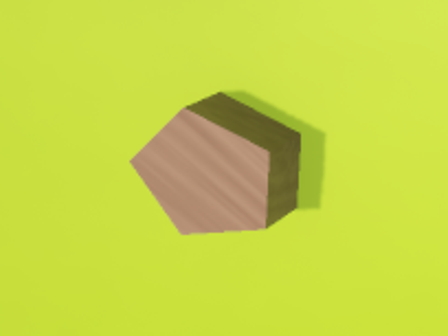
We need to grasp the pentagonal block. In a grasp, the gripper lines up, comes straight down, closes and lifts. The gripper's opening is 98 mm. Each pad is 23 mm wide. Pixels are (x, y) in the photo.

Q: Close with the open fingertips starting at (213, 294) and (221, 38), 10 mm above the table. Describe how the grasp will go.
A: It's held firmly, and lifts cleanly.
